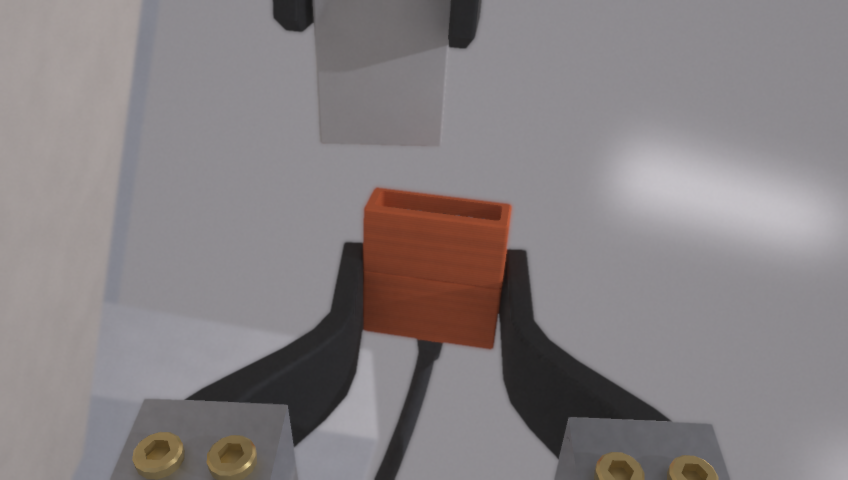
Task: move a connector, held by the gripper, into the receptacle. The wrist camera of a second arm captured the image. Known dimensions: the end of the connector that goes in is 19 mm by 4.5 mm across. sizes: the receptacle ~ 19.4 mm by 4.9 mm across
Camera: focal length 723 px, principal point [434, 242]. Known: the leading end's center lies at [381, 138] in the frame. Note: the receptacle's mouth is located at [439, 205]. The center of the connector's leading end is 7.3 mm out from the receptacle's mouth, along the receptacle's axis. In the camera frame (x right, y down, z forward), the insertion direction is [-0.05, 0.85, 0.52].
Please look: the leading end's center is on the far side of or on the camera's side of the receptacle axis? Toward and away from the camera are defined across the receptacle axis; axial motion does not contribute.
far side

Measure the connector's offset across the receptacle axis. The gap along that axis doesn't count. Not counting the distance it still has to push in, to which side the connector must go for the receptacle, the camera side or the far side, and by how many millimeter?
To the camera side, 7.8 mm.

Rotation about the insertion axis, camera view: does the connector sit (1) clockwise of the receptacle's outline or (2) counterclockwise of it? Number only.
2

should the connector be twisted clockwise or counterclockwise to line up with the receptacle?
clockwise

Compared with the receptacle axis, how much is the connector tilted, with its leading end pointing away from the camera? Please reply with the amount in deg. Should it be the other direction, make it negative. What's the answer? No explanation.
+7.3

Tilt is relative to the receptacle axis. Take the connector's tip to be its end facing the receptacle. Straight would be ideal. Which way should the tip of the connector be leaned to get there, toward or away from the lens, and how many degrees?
Toward the lens, 7.3°

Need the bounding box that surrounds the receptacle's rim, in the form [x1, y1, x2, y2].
[374, 190, 502, 221]

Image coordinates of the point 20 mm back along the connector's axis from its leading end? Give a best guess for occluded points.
[382, 15]

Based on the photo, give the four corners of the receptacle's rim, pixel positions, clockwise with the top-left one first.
[381, 190], [502, 205], [500, 221], [374, 205]

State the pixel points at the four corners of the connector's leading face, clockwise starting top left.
[321, 130], [440, 133], [441, 147], [319, 144]

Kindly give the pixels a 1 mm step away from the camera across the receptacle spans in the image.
3.1

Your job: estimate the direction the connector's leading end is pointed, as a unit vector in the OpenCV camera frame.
[-0.06, 0.78, 0.63]

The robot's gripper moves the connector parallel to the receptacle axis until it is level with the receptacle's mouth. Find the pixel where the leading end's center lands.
[380, 180]
